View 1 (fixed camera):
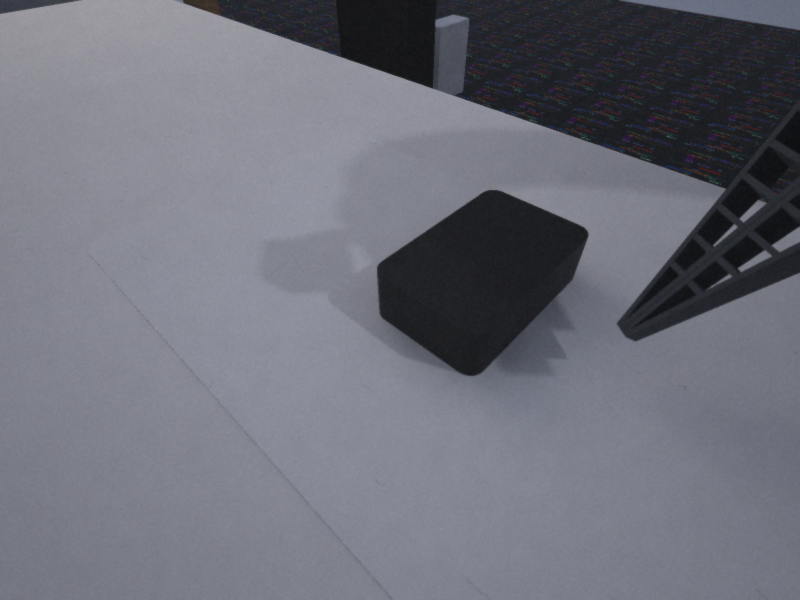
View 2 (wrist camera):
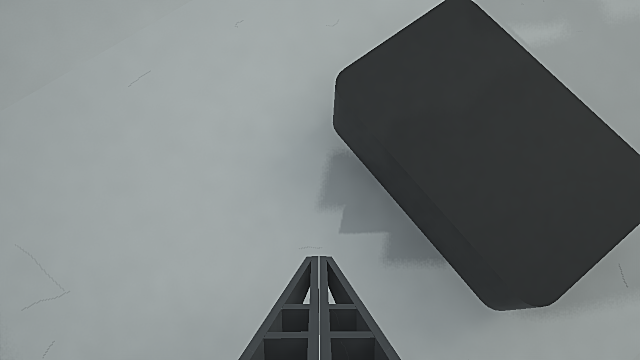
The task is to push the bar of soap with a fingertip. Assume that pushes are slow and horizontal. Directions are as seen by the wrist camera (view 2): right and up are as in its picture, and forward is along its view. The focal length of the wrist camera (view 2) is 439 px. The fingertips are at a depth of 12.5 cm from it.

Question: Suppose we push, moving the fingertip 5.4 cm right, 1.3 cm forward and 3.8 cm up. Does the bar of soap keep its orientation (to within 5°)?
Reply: Yes.

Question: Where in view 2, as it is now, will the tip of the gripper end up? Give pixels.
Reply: [491, 137]

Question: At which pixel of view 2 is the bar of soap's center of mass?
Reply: [478, 149]

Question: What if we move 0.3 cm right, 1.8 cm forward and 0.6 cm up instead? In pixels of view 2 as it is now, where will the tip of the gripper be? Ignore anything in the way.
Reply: [328, 238]

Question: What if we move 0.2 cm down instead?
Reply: [319, 275]

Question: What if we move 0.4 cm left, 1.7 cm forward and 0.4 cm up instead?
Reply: [307, 244]
